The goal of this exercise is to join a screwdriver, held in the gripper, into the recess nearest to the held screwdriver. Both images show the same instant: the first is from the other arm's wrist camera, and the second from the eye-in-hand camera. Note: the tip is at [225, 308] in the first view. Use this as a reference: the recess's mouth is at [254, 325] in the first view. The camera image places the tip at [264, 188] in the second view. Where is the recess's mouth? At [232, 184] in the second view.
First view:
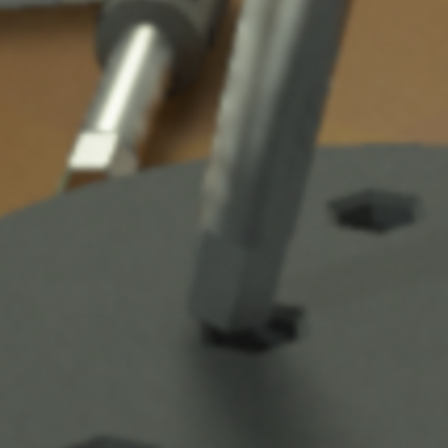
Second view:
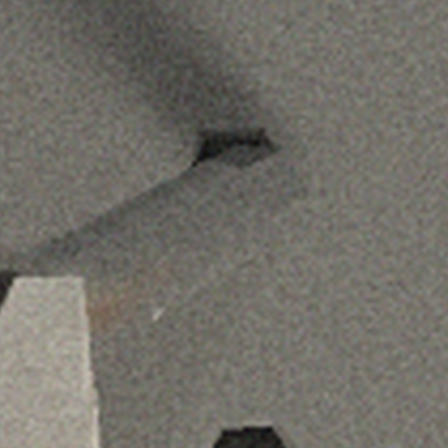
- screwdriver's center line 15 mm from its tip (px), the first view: [257, 174]
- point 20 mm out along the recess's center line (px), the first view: [238, 123]
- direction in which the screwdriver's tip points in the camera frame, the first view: [-0.29, 0.74, 0.61]
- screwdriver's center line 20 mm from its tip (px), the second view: [170, 240]
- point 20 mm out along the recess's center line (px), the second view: [213, 245]
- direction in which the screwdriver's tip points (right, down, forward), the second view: [0.24, -0.29, 0.93]
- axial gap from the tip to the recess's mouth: 1.3 mm
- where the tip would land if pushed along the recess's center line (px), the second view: [265, 184]
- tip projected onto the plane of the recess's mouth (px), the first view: [226, 320]
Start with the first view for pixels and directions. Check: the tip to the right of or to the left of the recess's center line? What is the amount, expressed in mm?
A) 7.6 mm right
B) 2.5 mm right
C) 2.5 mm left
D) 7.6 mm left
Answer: C
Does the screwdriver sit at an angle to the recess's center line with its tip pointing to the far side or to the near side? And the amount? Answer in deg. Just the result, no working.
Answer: 11° to the far side
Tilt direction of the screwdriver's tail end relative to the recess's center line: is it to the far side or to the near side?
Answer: near side
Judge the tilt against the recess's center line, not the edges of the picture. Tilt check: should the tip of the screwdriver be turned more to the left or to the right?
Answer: right
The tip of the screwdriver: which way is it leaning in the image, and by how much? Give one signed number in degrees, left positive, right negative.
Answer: 15°
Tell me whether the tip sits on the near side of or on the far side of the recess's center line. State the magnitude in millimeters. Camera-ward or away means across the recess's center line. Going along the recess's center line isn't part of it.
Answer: 1.4 mm to the far side
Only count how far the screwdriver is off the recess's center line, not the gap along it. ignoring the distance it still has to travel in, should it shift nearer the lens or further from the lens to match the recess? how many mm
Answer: nearer the lens, 1.4 mm
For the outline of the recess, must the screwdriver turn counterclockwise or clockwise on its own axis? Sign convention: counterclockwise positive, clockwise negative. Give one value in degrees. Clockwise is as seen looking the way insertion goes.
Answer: +1
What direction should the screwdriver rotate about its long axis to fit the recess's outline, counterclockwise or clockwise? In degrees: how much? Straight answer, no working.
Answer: 1° counterclockwise
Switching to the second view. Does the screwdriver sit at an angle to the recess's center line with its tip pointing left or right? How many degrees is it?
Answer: 18° right
